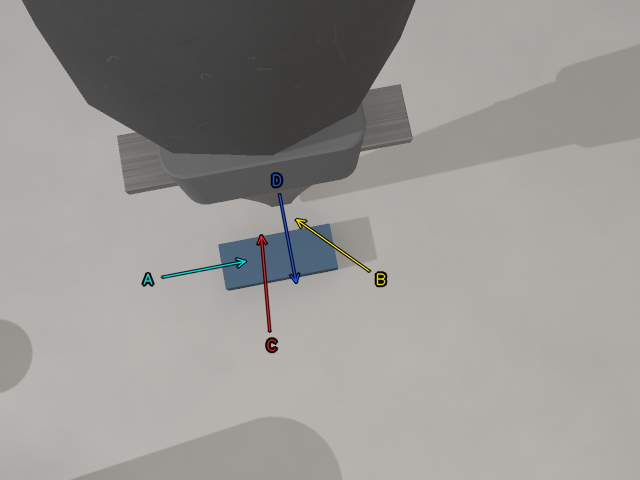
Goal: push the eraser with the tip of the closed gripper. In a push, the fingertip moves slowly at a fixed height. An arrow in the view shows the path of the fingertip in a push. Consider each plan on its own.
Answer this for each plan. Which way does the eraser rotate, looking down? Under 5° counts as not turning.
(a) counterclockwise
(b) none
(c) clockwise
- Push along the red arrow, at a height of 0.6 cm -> c
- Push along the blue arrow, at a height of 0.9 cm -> c
